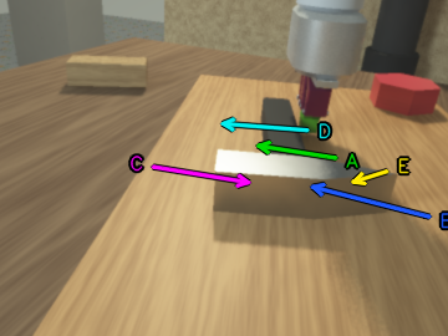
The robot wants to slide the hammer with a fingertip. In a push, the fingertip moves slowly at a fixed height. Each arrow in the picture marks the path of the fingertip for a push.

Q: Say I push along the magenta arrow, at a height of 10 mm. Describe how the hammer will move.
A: It slides along with almost no turn.
